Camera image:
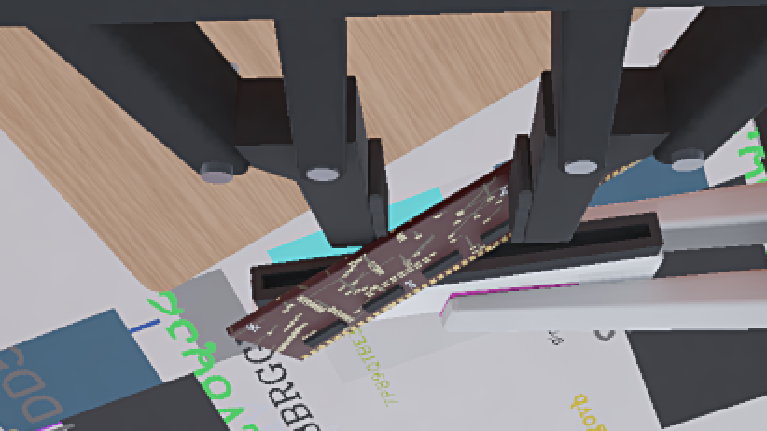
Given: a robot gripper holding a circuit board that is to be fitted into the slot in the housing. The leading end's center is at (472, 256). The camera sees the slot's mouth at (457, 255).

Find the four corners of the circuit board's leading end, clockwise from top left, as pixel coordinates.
(307, 350), (634, 156), (638, 162), (310, 356)
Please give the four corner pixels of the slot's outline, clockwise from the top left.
(263, 274), (646, 222), (649, 236), (264, 289)
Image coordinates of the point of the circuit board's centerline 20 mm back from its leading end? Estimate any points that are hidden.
(460, 236)
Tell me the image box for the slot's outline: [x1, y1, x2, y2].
[263, 222, 649, 289]
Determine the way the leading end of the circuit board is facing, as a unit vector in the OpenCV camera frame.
[0.17, 0.27, 0.95]
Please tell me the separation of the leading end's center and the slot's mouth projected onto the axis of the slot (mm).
8.7
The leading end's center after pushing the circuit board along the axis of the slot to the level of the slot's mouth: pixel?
(471, 269)
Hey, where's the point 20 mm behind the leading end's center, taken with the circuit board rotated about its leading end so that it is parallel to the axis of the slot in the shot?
(474, 222)
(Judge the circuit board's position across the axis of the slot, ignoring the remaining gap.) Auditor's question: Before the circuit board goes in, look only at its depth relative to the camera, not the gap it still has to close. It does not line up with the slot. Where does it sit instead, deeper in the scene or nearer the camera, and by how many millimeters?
Nearer the camera, 3.2 mm
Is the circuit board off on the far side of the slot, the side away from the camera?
No
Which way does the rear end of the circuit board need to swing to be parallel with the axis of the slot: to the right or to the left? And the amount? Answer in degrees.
8° right
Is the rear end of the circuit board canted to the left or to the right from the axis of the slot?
left
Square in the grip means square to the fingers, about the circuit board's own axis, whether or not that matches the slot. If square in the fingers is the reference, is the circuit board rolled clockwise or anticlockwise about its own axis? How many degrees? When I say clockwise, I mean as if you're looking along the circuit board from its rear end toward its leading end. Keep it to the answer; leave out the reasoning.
28° anticlockwise
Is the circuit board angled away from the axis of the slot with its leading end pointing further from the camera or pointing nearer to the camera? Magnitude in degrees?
9° further
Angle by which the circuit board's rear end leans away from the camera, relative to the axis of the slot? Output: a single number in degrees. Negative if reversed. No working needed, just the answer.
-9
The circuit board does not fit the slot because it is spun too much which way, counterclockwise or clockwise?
counterclockwise
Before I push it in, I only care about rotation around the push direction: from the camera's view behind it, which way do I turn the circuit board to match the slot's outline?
Clockwise
